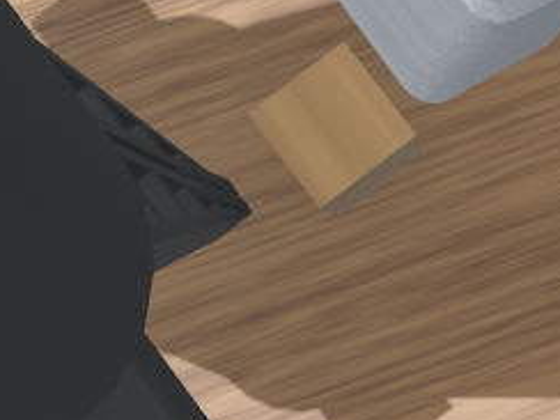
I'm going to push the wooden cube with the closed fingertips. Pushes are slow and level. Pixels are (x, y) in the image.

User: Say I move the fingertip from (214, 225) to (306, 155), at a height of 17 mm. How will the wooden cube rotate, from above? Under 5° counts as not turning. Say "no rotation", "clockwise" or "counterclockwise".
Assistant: no rotation
